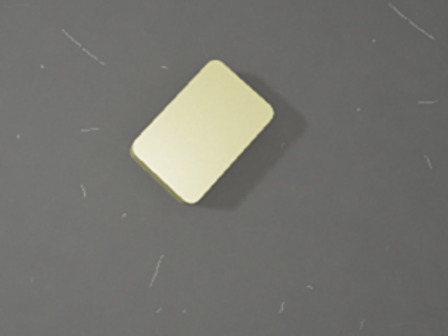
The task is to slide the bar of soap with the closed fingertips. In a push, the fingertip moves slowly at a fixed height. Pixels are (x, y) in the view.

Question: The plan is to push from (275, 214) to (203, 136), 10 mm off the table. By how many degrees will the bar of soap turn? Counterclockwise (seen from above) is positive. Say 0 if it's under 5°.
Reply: 0
